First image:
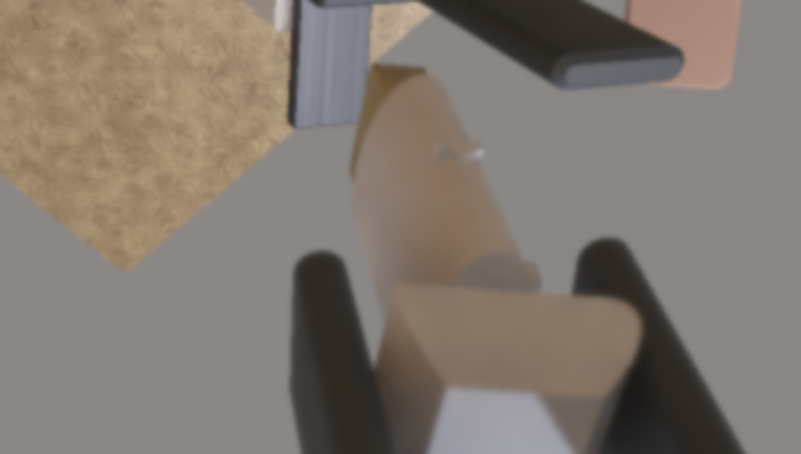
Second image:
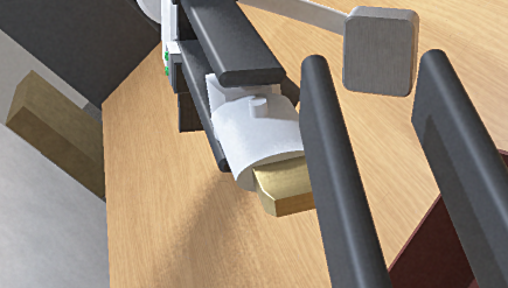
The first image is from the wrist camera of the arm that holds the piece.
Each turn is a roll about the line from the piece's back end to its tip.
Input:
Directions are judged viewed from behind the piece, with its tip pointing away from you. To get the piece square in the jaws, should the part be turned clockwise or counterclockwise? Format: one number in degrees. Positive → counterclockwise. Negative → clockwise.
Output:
+8
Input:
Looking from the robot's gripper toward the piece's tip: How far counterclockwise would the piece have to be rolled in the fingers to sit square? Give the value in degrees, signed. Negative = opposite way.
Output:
+8
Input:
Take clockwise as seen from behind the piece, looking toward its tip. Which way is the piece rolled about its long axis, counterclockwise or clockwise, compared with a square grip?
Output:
Clockwise
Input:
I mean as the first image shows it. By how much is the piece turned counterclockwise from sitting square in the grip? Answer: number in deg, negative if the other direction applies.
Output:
-8
